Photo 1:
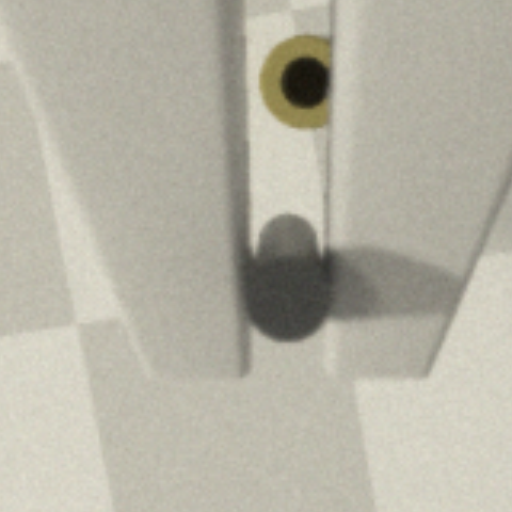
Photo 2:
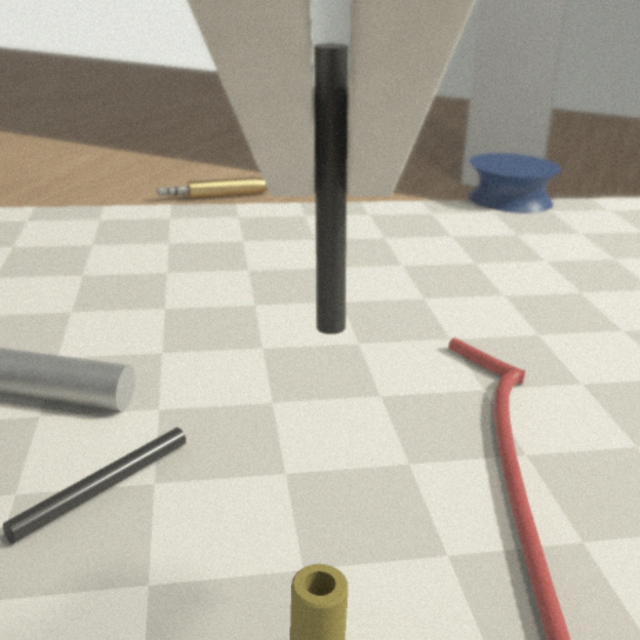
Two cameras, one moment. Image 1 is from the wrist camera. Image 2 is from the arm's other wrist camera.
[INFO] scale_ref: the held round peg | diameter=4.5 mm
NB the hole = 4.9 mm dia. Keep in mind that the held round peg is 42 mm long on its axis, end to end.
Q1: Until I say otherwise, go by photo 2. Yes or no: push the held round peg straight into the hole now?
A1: No. Swing the held round peg's tail end 2.3° right, pivoting on its tip. Move the held round peg 11 mm towards the camera. Then slide it straight in.

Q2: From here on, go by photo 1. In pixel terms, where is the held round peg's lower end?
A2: [288, 243]

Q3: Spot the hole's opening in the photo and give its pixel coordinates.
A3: [306, 82]

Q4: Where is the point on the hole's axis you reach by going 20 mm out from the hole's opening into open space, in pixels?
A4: [298, 85]

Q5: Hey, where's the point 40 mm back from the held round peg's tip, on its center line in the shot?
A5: [288, 296]

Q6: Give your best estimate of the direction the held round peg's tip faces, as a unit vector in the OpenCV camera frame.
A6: [0.00, -0.18, 0.98]

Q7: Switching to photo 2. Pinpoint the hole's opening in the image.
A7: [320, 583]

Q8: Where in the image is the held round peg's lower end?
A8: [331, 327]

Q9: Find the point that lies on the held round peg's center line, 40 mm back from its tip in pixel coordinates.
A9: [331, 59]

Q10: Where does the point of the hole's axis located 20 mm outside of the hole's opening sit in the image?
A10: [325, 475]

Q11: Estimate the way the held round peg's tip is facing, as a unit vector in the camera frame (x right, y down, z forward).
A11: [0.00, 0.93, 0.37]

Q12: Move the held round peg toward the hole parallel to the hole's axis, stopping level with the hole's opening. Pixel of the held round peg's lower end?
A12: [321, 530]

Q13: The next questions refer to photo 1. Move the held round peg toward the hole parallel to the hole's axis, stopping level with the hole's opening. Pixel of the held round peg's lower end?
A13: [304, 204]
